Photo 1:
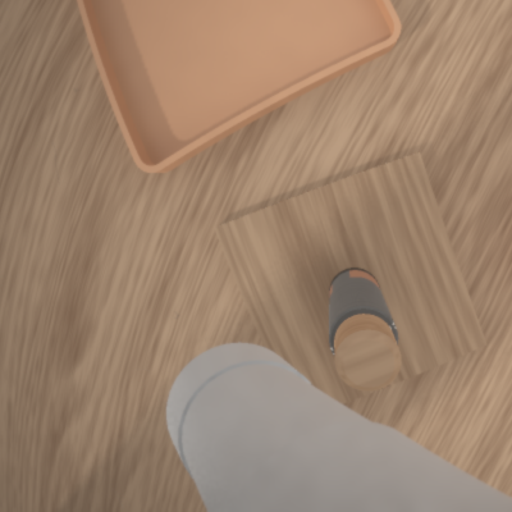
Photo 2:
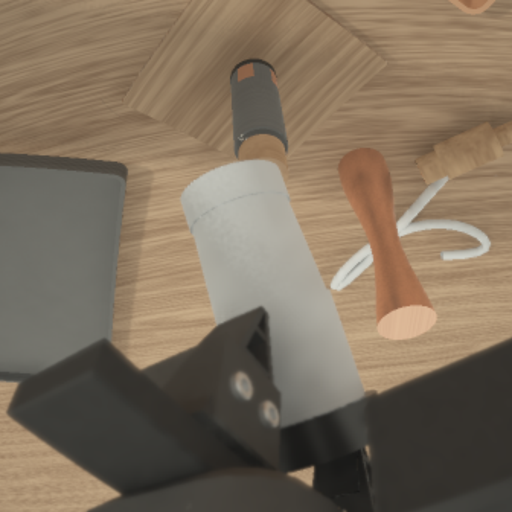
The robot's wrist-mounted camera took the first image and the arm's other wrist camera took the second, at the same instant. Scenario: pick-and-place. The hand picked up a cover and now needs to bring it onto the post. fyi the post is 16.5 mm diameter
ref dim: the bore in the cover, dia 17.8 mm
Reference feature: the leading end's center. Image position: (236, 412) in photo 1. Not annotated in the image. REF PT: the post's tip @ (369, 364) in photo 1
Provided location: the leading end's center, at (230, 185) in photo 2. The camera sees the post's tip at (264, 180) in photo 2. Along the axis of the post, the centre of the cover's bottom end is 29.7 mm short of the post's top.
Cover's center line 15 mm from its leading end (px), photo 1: (269, 452)
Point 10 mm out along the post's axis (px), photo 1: (372, 381)
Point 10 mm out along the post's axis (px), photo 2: (267, 200)
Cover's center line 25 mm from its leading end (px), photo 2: (259, 272)
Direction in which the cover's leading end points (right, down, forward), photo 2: [-0.32, -0.95, 0.03]
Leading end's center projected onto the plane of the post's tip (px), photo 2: (227, 122)
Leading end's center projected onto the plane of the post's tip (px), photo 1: (257, 353)
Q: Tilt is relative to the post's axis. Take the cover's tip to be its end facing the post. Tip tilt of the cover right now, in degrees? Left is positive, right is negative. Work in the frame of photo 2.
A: +13°
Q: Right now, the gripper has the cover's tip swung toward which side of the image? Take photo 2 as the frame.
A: Left
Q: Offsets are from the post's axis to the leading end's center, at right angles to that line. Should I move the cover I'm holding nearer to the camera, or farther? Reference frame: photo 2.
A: I should move it farther.
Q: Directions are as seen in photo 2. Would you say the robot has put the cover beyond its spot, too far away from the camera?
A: No
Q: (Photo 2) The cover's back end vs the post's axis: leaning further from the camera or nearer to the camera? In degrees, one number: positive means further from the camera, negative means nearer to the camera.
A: +27
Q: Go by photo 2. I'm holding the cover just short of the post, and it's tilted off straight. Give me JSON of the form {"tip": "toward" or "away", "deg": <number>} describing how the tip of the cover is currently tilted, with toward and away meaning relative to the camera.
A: {"tip": "toward", "deg": 27}
